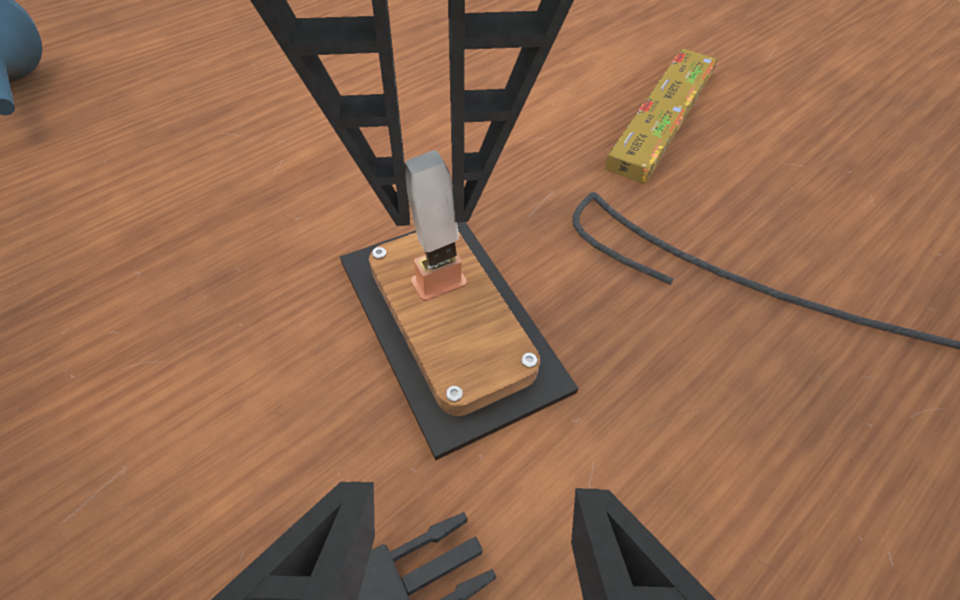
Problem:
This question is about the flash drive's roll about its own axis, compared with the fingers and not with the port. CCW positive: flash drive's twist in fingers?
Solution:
+20°
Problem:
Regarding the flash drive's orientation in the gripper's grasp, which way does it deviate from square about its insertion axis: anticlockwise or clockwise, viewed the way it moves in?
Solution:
Anticlockwise
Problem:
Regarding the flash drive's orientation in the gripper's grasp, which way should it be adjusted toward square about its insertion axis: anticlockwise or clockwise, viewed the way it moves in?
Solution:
Clockwise
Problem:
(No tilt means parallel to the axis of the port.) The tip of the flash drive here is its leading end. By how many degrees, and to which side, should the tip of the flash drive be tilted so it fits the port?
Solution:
5° to the left
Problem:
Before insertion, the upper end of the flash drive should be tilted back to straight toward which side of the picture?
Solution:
Right
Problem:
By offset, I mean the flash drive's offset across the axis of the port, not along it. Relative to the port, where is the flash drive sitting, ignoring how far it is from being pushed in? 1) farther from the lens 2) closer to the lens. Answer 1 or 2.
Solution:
1
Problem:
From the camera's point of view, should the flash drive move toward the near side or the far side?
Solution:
Toward the near side.
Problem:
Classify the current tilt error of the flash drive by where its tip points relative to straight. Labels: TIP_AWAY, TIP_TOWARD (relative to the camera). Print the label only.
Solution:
TIP_AWAY
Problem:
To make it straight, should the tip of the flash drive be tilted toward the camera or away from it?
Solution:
The tip should be tilted 3° toward the camera.
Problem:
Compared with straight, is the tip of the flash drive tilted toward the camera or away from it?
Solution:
The tip is tilted 3° away from the camera.
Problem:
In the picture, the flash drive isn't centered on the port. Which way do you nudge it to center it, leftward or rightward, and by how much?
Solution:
Leftward, 1.7 mm
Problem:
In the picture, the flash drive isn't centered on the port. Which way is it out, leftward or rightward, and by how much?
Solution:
Rightward, 1.7 mm
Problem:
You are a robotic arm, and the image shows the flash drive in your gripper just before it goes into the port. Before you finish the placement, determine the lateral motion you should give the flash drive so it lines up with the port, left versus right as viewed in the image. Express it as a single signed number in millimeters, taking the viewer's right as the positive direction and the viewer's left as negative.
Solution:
-1.7 mm
